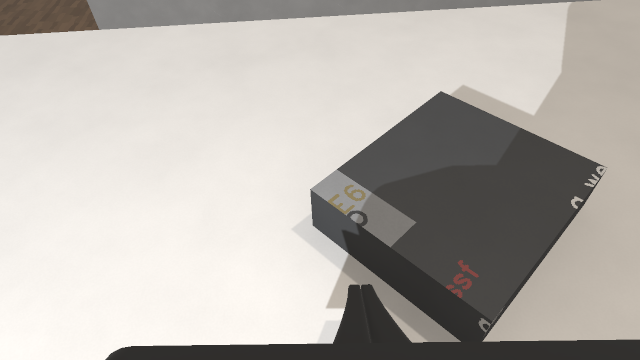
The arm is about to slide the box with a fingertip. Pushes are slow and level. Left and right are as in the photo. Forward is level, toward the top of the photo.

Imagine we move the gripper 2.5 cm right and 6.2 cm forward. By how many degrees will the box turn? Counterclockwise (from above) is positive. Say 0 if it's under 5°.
-25

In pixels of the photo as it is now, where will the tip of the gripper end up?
[407, 177]

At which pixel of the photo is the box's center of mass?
[454, 197]

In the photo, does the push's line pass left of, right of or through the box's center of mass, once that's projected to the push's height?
Left of it
